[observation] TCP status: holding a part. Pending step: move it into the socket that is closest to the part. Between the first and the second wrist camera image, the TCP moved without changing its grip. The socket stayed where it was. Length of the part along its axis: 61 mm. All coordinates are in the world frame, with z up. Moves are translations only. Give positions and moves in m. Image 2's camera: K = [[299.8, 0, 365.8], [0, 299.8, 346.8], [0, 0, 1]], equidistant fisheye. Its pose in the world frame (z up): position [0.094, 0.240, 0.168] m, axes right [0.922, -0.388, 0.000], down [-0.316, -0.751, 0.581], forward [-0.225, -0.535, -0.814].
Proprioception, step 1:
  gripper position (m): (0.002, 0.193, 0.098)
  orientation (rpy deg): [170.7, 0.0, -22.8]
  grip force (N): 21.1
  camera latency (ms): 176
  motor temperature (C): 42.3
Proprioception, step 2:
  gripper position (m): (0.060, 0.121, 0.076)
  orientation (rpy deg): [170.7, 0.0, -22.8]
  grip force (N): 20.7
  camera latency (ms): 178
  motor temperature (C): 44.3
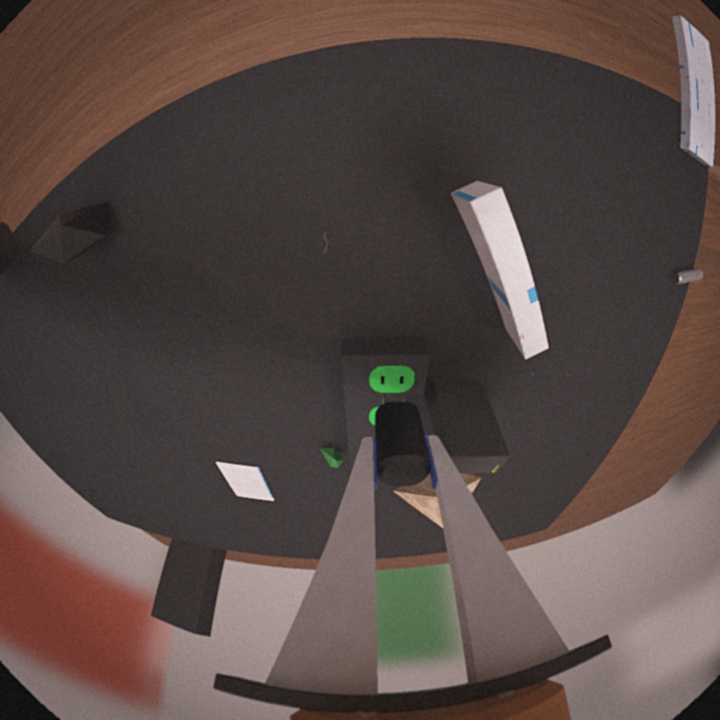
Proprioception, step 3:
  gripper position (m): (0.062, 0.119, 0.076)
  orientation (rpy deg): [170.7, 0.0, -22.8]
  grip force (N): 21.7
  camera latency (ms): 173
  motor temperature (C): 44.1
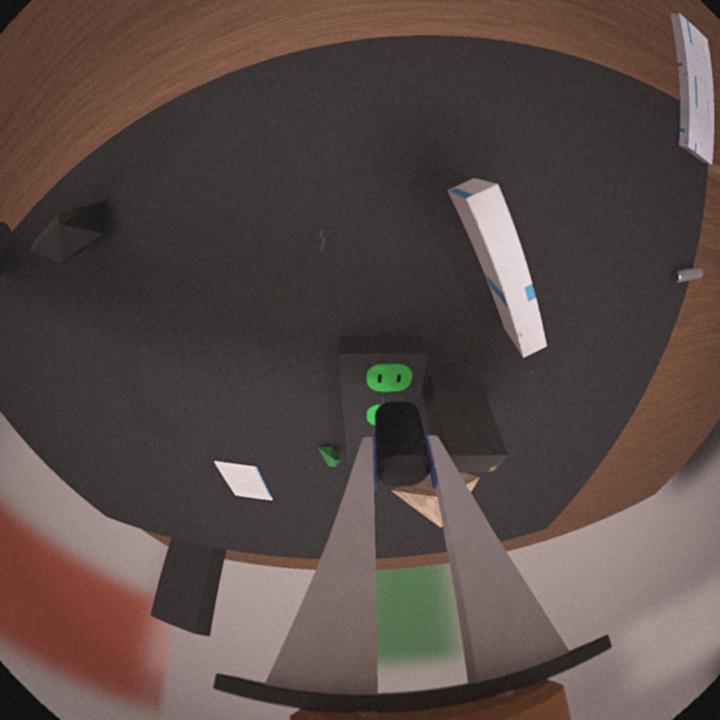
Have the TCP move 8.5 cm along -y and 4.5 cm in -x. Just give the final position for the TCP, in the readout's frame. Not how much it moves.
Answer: (0.017, 0.034, 0.076)
